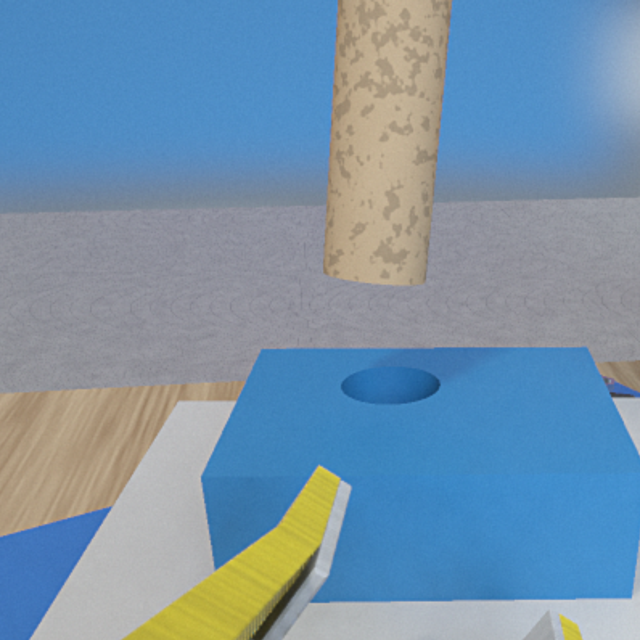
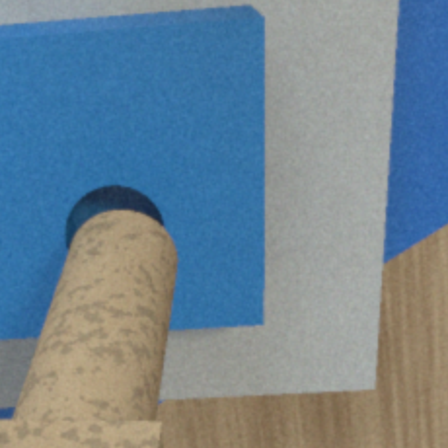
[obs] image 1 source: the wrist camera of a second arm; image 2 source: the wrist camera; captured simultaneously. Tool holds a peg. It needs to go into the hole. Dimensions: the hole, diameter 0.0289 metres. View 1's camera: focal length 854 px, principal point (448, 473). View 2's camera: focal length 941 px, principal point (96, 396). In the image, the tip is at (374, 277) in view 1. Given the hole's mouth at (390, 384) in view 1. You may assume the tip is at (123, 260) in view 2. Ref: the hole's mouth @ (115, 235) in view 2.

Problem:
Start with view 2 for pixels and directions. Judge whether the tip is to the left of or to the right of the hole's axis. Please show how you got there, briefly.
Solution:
Tip at (123, 260), hole at (115, 235)
Gap along the axis ≈ 32.6 mm
Pushed straight in, it lands at (125, 222)
Its miss has a component of 9.8 px to the right
Scale that way ≈ 3.51 px/mm
Offset = 9.8 / 3.51 = 2.8 mm
Answer: Right
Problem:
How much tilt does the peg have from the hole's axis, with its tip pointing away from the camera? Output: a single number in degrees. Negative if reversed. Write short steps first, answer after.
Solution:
Tip at (123, 260)
50 mm back along its center line: (96, 373)
If it were straight, that would be at (118, 340)
The difference has a component of 37.0 px further from the camera
At about 4.35 px/mm, that's 37.0 / 4.35 = 8.5 mm
Its rear end leans asin(8.5 / 50) = 10° that way, so its tip points nearer to the camera
Answer: -10
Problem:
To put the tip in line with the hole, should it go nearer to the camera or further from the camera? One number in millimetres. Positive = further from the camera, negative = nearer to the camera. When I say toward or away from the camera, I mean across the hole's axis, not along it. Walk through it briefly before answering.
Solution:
View 2: tip at (123, 260), hole at (115, 235)
View 1: tip at (374, 277), hole at (390, 384)
Let g be the gap along the axis, d the offset away from view 2's camera, and s the offset to the right in view 2
s ≈ 2.8 mm
In view 2 it looks 6.0 mm out along the axis: 0.3 g + 0.95 d - 0.02 s = 6.0
In view 1 it looks 28.8 mm out along the axis: 0.92 g + 0.38 d + 0.07 s = 28.8
Solving: g = 32.7 mm, d = -4.0 mm
Answer: +4.0
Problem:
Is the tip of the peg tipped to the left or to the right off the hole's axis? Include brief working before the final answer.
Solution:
Tip at (123, 260)
50 mm back along its center line: (96, 373)
If it were straight, that would be at (118, 340)
The difference has a component of 19.6 px to the left
At about 4.79 px/mm, that's 19.6 / 4.79 = 4.1 mm
Its rear end leans asin(4.1 / 50) = 5° that way, so its tip points to the right
Answer: Right
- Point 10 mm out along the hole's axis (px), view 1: (389, 351)
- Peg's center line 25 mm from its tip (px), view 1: (381, 179)
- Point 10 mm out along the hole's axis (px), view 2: (113, 246)
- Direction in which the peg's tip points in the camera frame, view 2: [0.14, -0.59, 0.79]
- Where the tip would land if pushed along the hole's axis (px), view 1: (378, 389)
